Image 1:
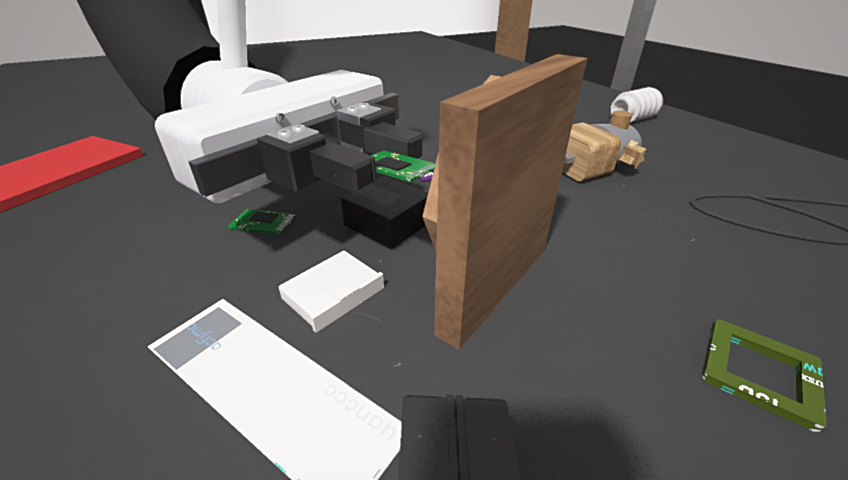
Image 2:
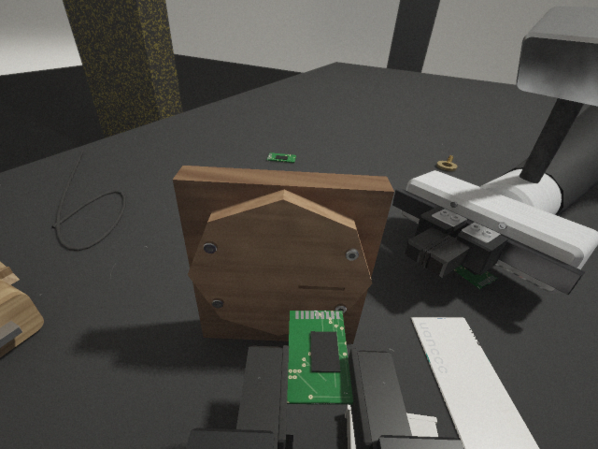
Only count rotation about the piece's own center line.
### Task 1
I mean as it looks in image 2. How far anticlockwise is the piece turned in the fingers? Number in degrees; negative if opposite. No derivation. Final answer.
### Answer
4

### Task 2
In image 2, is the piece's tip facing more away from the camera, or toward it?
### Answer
away
